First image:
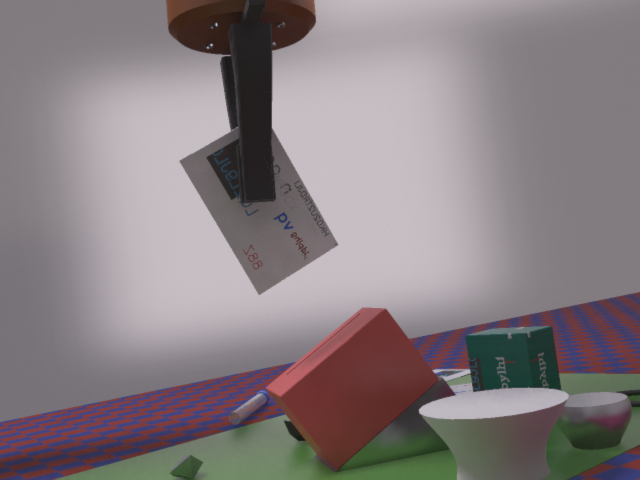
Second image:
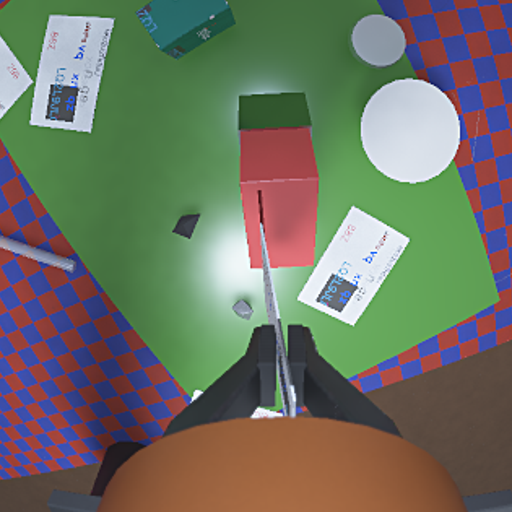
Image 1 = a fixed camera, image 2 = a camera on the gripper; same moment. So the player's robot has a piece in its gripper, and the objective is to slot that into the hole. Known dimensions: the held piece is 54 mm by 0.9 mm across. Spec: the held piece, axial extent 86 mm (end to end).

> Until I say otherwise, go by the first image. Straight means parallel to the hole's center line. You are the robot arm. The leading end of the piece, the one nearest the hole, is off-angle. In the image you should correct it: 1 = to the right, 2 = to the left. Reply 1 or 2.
1
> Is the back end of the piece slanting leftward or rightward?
It slants rightward.
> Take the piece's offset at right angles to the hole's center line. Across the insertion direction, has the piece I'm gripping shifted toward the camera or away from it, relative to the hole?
It has shifted away from the camera.
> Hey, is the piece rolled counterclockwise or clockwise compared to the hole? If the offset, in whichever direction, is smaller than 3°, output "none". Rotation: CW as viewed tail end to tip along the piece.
none
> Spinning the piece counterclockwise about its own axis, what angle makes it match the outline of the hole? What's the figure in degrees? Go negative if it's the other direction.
1
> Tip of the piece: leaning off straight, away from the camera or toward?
Away
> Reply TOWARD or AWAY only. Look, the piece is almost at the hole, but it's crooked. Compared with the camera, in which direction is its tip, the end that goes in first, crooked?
AWAY
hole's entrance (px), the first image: (323,343)
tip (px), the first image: (299,269)
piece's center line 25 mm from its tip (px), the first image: (277,231)
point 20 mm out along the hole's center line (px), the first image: (302,315)
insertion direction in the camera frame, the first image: [0.60, 0.79, 0.10]
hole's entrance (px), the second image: (262,225)
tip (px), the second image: (263,266)
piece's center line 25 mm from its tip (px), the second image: (270,305)
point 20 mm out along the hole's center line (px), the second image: (263,251)
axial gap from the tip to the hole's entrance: 41.6 mm
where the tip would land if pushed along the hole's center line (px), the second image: (261,207)
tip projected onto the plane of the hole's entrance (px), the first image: (343,327)
